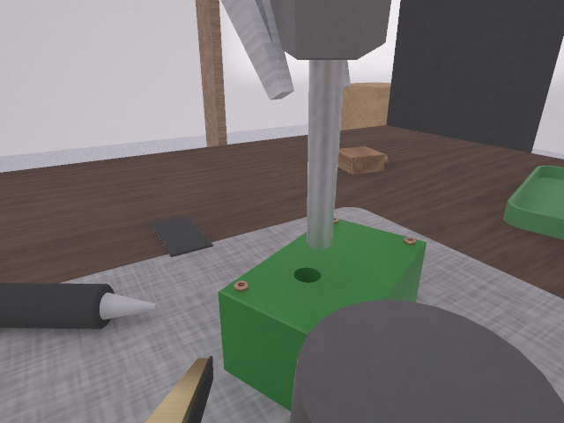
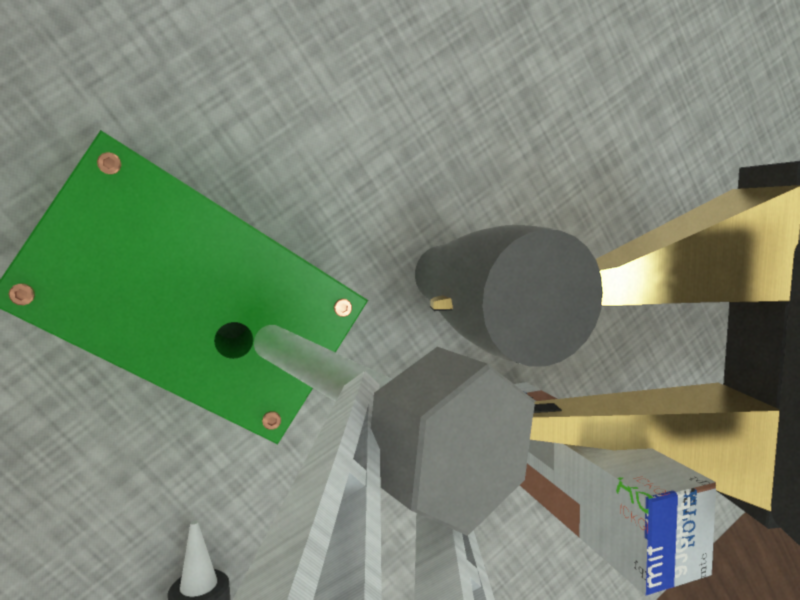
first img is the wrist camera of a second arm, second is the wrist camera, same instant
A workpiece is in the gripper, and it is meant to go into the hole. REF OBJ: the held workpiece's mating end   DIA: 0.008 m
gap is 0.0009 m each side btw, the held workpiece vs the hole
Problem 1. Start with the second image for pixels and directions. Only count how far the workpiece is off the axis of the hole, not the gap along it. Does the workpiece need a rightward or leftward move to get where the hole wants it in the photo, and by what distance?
Leftward, 7.4 mm
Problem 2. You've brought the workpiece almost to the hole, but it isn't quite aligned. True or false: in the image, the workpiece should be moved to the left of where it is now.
True
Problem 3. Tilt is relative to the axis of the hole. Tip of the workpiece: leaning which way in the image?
Left
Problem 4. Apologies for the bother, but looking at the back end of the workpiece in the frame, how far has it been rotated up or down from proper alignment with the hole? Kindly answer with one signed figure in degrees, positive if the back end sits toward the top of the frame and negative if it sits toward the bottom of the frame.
-2°
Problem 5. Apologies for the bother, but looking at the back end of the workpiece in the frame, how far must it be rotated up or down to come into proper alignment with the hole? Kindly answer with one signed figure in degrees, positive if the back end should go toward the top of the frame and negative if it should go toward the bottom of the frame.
+2°
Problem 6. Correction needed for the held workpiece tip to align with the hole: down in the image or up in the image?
down
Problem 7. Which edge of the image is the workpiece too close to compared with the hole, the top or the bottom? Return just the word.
top
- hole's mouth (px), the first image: (307, 274)
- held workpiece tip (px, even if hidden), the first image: (319, 242)
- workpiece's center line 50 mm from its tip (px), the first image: (326, 87)
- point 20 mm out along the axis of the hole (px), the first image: (309, 223)
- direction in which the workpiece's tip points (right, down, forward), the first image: [0.04, 0.77, 0.64]
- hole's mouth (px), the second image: (234, 340)
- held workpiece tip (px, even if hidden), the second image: (269, 340)
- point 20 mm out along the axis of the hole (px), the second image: (237, 359)
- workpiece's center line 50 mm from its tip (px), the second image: (391, 405)
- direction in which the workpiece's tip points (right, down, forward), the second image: [-0.59, -0.15, 0.80]
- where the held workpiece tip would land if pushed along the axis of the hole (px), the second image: (262, 327)
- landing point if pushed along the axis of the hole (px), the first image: (317, 287)
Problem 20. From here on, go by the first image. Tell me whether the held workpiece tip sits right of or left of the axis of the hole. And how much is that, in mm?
right, 3.5 mm
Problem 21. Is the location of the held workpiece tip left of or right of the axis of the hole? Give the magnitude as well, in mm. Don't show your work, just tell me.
right, 3.5 mm
